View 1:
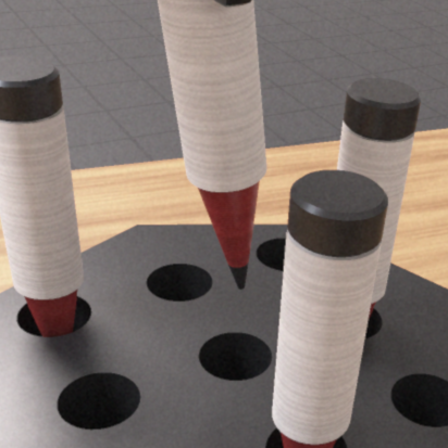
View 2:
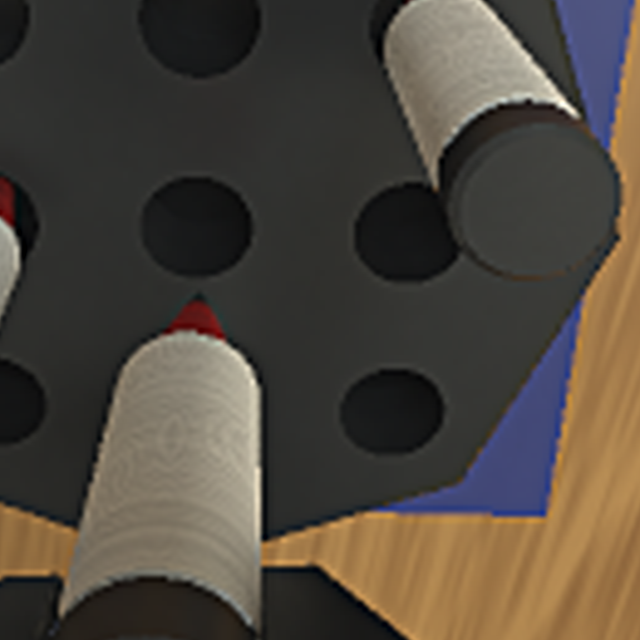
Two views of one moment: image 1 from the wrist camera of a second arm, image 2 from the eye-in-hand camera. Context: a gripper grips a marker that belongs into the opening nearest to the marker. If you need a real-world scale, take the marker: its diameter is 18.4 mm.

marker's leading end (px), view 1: [241, 287]
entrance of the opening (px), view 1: [235, 355]
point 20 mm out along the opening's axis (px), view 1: [237, 298]
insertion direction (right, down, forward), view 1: [-0.10, 0.79, 0.60]
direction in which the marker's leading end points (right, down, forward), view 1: [0.02, 0.75, 0.67]
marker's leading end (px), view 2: [199, 298]
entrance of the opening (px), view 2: [196, 228]
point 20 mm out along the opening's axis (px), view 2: [191, 282]
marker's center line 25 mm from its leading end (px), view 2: [191, 364]
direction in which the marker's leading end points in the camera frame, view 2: [0.01, -0.25, 0.97]
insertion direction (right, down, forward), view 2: [0.00, -0.39, 0.92]
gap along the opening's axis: 22.3 mm
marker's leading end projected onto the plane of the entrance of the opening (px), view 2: [203, 237]
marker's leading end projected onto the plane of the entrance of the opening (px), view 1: [238, 350]

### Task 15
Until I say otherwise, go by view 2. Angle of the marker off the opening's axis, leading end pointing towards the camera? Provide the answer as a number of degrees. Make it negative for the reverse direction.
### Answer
-8.2

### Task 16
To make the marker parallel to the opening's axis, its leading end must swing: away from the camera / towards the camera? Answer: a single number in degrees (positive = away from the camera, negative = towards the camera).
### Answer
-8.2

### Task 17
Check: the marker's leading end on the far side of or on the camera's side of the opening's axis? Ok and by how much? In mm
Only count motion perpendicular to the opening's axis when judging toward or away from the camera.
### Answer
1.6 mm to the far side

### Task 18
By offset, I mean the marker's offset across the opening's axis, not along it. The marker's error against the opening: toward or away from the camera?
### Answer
Away

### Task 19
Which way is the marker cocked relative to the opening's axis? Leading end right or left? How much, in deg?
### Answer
1.0° right

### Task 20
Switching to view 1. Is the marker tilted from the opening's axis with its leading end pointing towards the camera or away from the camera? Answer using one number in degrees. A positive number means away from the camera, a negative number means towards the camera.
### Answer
4.4

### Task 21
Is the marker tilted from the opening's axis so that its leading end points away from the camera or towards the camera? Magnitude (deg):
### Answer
4.4° away

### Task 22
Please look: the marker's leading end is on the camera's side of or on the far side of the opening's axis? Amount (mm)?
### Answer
2.0 mm to the far side

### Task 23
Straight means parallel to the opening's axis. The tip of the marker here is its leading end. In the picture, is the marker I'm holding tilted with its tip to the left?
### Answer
No
